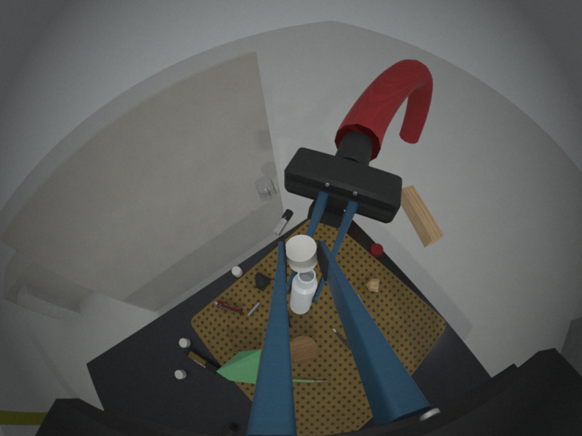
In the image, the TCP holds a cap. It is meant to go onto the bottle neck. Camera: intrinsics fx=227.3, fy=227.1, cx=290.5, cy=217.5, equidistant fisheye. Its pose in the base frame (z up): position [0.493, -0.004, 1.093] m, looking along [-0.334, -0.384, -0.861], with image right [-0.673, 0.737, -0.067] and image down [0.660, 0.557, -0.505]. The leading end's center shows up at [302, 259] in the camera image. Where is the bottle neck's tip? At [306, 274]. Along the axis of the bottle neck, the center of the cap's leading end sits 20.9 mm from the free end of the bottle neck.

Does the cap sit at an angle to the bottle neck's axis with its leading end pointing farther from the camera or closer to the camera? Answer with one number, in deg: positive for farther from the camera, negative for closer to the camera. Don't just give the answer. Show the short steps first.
Leading end at [302, 259]
10 mm back along its center line: [301, 252]
If it were straight, that would be at [304, 252]
The difference has a component of 0.5 px closer to the camera
At about 1.23 px/mm, that's 0.5 / 1.23 = 0.4 mm
Its back end leans asin(0.4 / 10) = 2° that way, so its leading end points farther from the camera
Final answer: 2
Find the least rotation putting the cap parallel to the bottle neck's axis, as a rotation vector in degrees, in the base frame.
[-7, -7, -2]
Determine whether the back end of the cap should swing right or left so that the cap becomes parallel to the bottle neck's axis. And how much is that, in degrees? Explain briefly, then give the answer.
Leading end at [302, 259]
10 mm back along its center line: [301, 252]
If it were straight, that would be at [304, 252]
The difference has a component of 2.5 px left
At about 1.45 px/mm, that's 2.5 / 1.45 = 1.7 mm
Its back end leans asin(1.7 / 10) = 10° that way, so its leading end points right
Final answer: right, 10°
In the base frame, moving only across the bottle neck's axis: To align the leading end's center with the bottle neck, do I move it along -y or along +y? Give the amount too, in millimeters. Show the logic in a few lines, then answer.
Move right ≈ 4.9 mm, along [-0.51, 0.86, -0.07]
Move farther from the camera ≈ -0.9 mm, along [-0.83, -0.52, -0.19]
y: 4.9 × 0.86 + -0.9 × -0.52 = 4.7 mm
Final answer: +y, 4.7 mm
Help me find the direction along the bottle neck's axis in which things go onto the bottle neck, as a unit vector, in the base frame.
[0.20, 0.04, -0.98]
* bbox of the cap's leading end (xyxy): [288, 247, 317, 272]
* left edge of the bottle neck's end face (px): [297, 273]
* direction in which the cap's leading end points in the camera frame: [0.14, 0.64, 0.76]
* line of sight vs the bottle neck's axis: 27°
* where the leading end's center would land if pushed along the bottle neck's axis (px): [300, 272]
